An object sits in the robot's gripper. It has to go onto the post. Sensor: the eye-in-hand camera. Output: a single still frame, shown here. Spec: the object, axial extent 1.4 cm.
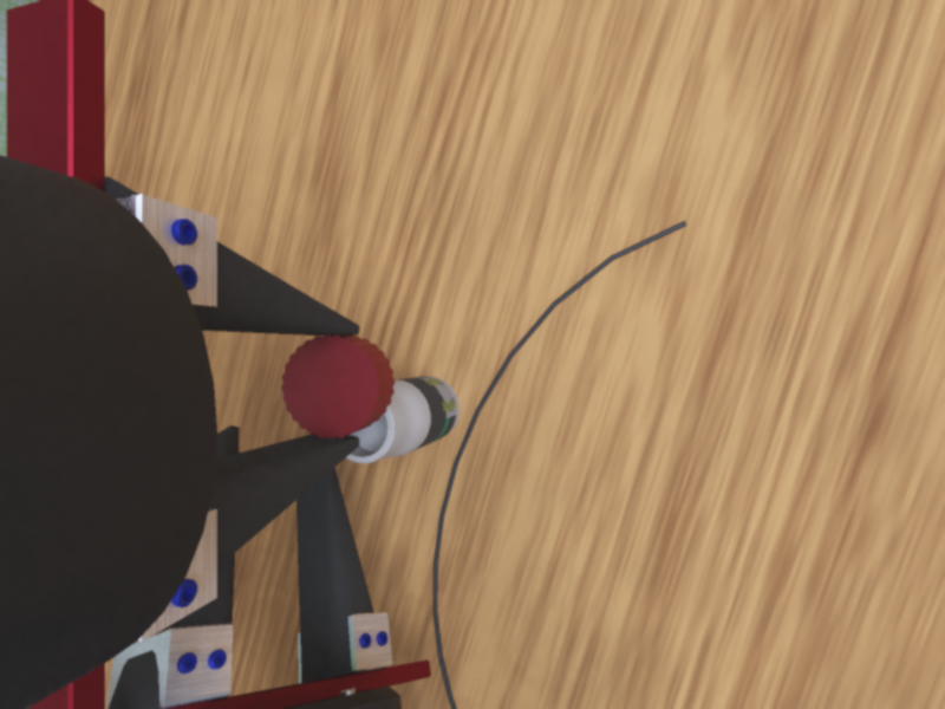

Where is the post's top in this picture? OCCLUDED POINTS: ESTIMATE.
(360,427)

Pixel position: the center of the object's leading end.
(349,383)

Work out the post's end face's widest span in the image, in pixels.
71

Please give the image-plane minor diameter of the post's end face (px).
62

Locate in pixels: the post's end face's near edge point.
(391,421)

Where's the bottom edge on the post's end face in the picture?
(366,461)

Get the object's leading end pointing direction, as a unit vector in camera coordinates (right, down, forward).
[0.18, -0.01, 0.98]

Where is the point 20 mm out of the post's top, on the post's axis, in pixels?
(327,436)

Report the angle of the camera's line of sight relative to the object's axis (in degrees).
24

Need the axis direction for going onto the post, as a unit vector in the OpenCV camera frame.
[0.30, 0.00, 0.95]

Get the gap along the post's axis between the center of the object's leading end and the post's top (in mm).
6.8

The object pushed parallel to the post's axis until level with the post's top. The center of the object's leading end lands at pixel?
(359,381)

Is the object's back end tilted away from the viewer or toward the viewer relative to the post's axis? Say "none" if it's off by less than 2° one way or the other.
Toward

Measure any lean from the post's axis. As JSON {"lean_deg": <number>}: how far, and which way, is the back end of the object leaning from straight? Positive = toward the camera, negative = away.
{"lean_deg": 7}

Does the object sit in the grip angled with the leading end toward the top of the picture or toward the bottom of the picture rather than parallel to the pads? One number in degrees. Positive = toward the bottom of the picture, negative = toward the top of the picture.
-1

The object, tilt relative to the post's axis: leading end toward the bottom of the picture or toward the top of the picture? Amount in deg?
2° up

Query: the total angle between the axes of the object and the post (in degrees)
7
